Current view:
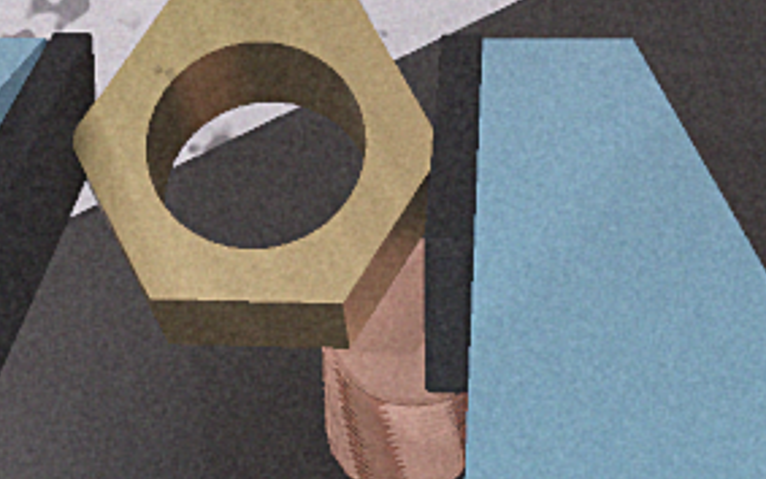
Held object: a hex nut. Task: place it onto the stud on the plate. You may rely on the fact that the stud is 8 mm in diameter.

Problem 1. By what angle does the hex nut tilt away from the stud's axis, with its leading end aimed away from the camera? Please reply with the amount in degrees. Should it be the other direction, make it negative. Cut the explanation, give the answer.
0
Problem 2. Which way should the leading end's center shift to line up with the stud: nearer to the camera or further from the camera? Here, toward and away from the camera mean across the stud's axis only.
Nearer
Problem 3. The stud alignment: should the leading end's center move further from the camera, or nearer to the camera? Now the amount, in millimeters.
3.0 mm nearer
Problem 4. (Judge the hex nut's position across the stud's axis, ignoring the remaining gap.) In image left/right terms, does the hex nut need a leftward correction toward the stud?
No
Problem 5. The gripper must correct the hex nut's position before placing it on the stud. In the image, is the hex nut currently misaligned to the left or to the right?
To the left
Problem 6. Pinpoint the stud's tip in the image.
[412, 319]
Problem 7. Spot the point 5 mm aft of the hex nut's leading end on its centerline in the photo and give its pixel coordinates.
[259, 159]
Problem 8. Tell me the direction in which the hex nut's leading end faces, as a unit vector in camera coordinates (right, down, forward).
[0.01, 0.40, 0.92]
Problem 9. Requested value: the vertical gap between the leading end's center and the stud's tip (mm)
7.5
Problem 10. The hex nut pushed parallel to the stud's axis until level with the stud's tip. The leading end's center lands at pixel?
[273, 253]
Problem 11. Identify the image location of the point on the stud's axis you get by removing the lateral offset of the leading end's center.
[417, 268]
